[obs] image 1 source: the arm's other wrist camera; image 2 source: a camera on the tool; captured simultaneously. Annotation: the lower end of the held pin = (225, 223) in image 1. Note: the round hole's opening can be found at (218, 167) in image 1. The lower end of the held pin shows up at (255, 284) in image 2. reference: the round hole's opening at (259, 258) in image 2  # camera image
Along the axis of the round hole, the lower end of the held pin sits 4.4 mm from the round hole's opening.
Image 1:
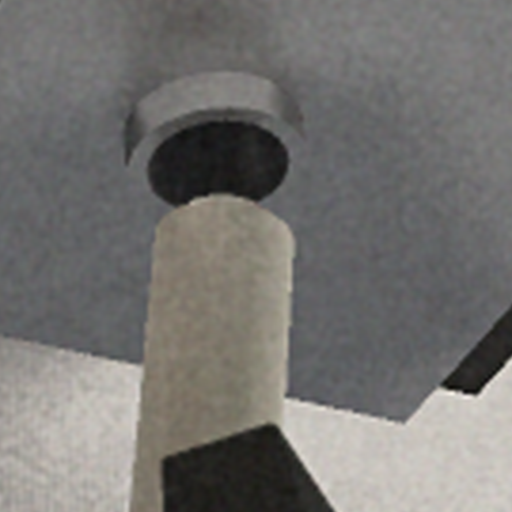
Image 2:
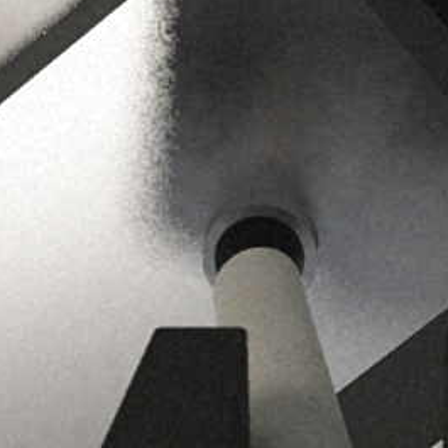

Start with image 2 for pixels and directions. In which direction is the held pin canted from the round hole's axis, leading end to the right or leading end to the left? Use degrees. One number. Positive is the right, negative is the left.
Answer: -11
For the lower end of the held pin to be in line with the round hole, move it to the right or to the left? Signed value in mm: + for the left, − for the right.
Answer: 0.0
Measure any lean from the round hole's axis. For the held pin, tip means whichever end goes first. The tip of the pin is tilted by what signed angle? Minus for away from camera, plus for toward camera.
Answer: -3°
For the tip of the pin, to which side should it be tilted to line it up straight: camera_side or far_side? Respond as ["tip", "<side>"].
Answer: ["tip", "camera_side"]
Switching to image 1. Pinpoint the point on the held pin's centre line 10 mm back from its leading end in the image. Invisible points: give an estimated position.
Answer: (214, 368)
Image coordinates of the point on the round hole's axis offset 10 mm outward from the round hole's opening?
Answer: (235, 297)
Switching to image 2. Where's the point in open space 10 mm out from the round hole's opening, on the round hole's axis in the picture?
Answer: (251, 319)
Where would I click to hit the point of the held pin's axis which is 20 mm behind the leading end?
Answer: (286, 421)
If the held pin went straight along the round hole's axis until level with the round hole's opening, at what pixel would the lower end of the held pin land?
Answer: (259, 258)
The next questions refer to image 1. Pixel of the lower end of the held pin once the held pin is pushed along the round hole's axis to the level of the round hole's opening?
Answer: (218, 167)
